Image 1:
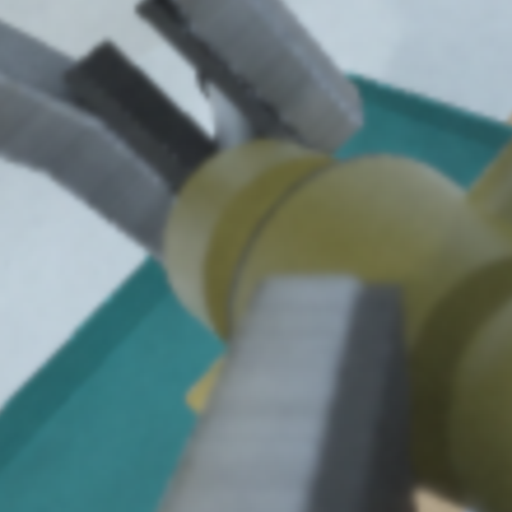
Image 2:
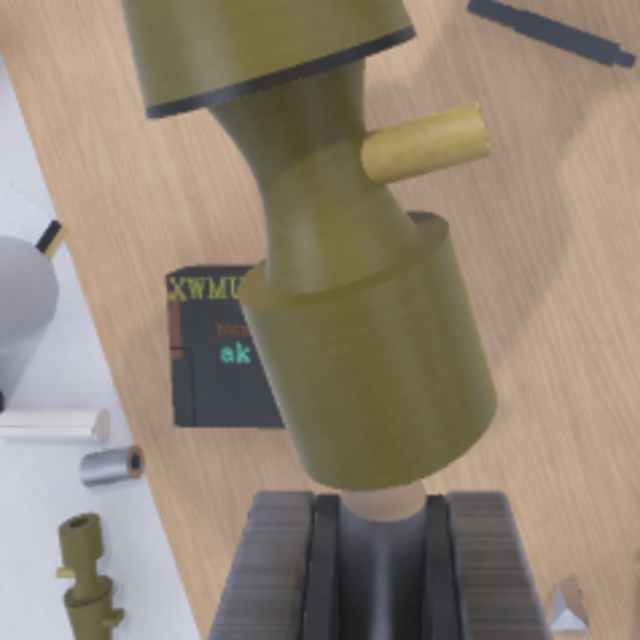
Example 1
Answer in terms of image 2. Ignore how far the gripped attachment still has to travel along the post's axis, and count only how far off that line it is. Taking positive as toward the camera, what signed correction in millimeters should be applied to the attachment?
-0.8 mm
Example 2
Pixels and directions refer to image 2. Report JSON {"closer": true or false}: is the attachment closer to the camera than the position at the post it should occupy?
{"closer": true}
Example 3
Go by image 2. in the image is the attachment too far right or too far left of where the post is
too far right
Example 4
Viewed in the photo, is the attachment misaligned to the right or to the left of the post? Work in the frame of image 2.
Right
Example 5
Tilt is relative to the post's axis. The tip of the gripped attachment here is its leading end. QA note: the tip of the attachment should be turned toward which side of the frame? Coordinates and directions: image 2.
Left
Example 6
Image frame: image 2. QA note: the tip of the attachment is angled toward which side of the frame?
Right
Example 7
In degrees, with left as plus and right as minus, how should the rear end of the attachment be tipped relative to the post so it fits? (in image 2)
-18°
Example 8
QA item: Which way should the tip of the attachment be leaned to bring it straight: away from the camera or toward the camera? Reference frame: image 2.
The tip should be leaned 4° toward the camera.
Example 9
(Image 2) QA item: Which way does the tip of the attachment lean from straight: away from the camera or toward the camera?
The tip leans 4° away from the camera.
